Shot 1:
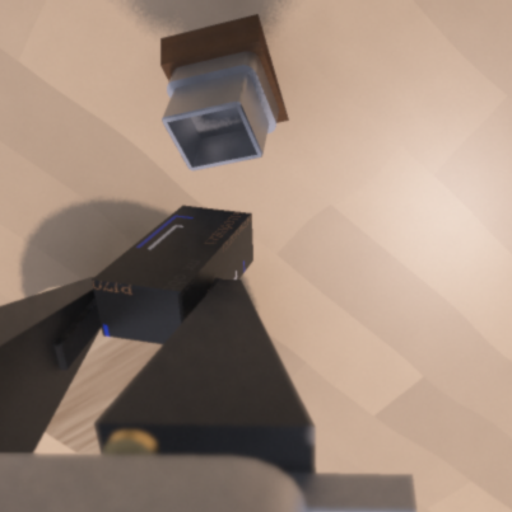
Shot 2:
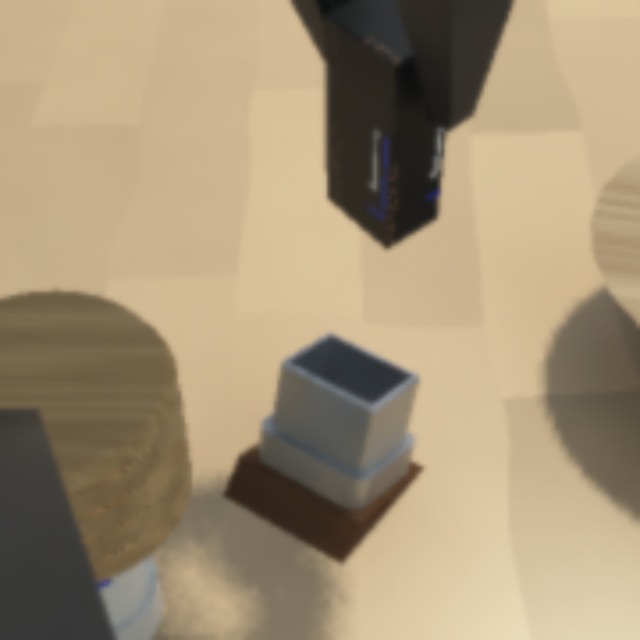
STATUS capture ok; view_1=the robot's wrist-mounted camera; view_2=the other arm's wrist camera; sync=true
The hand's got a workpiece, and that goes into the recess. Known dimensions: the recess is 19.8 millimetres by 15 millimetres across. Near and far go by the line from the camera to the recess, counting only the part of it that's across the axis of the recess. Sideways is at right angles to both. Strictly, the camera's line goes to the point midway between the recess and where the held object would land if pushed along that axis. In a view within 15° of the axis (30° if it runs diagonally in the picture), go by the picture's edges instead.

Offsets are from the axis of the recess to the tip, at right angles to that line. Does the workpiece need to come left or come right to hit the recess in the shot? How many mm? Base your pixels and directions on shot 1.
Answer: Left, 7.7 mm
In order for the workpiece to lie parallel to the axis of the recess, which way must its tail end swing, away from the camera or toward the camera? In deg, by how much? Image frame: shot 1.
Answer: Away, 15 degrees
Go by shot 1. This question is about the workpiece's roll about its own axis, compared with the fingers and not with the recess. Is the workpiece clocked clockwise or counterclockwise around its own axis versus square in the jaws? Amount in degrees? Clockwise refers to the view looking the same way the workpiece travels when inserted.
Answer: Clockwise, 2 degrees
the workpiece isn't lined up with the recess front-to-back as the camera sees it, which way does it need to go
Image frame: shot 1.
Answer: forward, toward the camera
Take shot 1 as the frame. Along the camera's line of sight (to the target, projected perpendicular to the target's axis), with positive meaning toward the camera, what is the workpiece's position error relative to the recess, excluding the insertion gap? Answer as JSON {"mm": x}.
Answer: {"mm": -3.7}
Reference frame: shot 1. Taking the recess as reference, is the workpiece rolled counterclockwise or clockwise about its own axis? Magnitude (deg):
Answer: Clockwise, 15 degrees
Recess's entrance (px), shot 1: (213, 138)
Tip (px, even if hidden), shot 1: (219, 232)
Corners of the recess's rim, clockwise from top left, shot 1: (166, 122), (236, 107), (257, 154), (192, 167)
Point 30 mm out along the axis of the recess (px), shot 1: (190, 212)
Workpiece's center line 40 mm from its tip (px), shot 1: (140, 314)
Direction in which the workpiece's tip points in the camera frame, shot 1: [0.17, -0.49, 0.85]
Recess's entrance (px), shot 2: (351, 368)
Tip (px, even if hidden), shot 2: (381, 210)
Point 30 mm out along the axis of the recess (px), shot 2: (378, 229)
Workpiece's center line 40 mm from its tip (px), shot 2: (389, 25)
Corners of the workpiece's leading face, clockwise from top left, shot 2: (330, 200), (376, 173), (434, 220), (386, 249)
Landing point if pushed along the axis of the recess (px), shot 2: (355, 347)
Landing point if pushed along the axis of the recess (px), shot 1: (237, 158)
